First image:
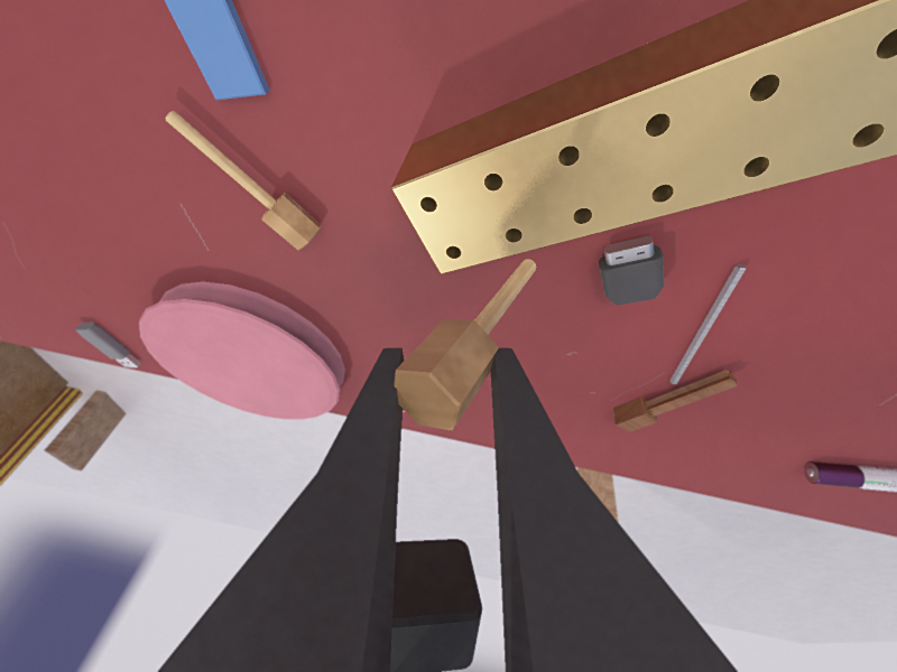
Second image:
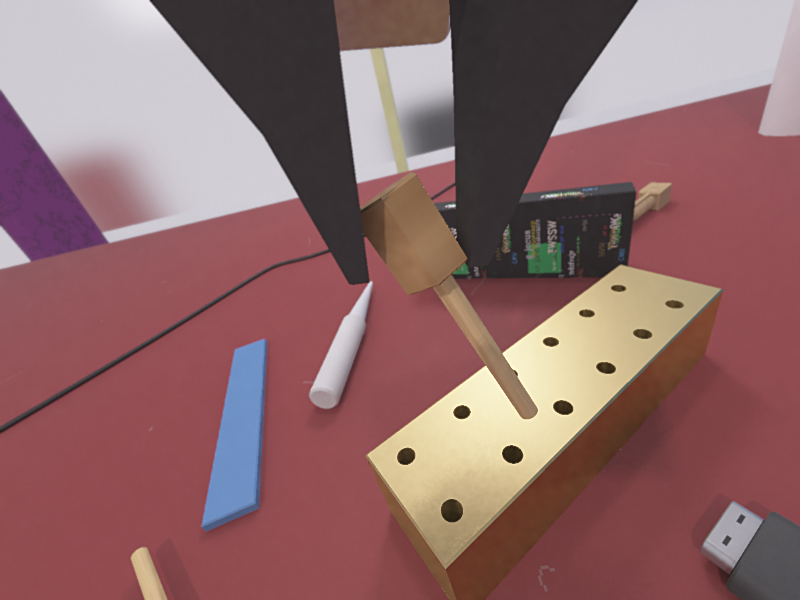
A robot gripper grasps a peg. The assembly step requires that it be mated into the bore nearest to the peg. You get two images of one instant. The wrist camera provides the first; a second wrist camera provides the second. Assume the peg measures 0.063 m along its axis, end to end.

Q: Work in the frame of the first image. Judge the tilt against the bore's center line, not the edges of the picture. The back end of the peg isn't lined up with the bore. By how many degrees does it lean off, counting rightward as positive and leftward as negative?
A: -18°
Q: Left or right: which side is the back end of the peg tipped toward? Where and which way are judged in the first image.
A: Left
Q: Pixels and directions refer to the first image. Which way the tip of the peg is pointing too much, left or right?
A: It points too much to the right.
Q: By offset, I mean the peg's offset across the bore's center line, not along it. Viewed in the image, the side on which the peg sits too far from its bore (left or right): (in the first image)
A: Right
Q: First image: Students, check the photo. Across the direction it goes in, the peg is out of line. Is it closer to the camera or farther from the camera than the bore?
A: Farther
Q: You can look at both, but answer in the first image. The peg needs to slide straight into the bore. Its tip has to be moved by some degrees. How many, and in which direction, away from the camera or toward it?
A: 14 degrees, toward the camera.
